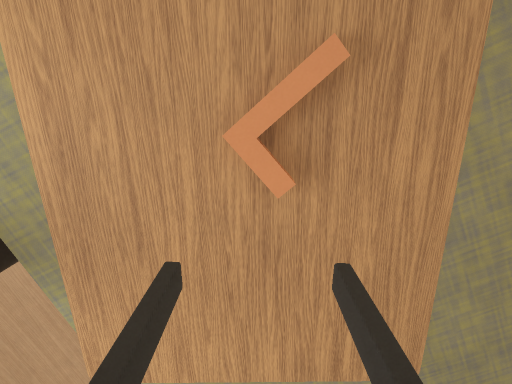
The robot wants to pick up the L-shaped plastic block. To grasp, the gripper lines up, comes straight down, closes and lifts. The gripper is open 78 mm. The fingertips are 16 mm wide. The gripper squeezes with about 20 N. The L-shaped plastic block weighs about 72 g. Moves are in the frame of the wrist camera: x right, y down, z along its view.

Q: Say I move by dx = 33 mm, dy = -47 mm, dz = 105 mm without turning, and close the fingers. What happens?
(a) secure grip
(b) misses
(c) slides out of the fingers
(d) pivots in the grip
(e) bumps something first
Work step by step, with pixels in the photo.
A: Open fingertips: (250, 187) and (335, 188)
Their height above the table: 16 mm
Way in: clear.
The fingers overlap it by 7 mm from their tips.
They meet a corner or a slope.
That's too steep for friction to hold.
Answer: c

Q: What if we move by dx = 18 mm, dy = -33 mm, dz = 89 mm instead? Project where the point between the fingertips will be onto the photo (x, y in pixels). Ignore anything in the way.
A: (277, 203)

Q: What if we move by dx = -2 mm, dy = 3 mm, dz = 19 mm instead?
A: (252, 270)

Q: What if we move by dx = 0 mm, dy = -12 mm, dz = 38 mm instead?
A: (256, 238)

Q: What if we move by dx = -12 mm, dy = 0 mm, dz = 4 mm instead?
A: (234, 273)
